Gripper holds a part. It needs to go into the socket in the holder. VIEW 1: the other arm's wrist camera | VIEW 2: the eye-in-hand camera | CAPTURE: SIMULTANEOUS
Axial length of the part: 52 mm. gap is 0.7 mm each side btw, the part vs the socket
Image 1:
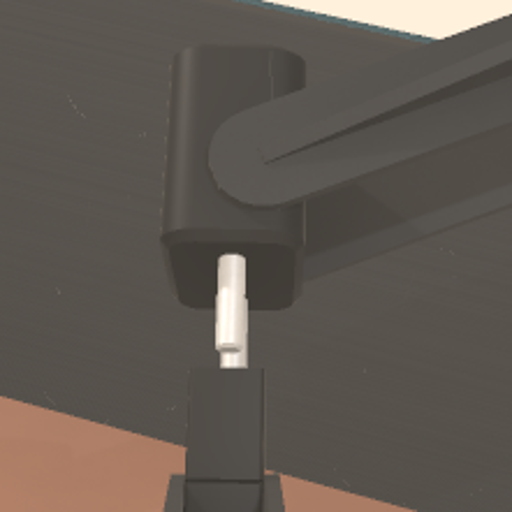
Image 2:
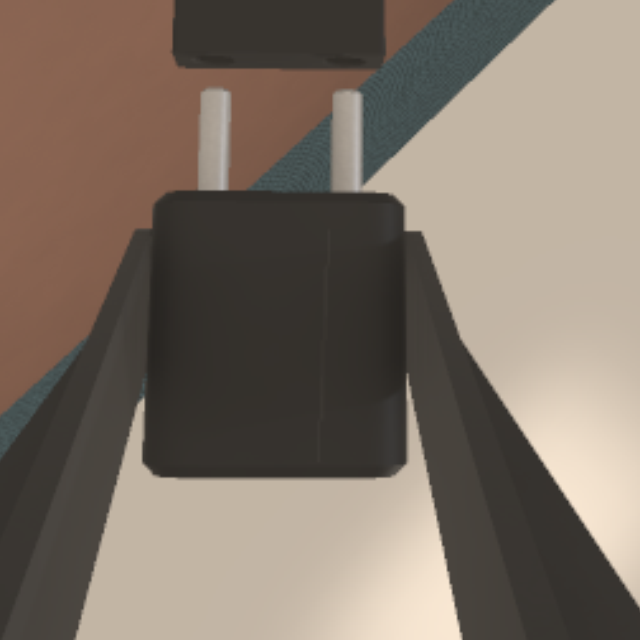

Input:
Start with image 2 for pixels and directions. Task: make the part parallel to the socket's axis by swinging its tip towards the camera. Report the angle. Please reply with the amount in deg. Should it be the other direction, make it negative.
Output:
0

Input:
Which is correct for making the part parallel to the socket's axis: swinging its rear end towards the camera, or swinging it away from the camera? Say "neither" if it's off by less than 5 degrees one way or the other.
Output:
neither

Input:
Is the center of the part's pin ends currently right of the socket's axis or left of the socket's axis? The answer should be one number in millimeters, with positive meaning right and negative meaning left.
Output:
0
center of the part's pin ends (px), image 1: [231, 368]
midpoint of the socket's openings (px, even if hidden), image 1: [230, 394]
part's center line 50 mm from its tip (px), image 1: [240, 101]
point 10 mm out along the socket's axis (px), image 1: [231, 336]
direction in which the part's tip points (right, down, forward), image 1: [-0.01, 0.92, -0.39]
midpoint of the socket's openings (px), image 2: [279, 61]
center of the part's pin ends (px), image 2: [281, 90]
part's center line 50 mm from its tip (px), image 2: [275, 456]
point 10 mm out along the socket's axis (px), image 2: [278, 129]
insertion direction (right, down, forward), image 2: [0.00, -0.97, 0.26]
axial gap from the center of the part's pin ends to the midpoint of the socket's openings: 4 mm
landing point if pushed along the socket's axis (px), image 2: [282, 61]
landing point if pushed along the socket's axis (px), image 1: [230, 394]
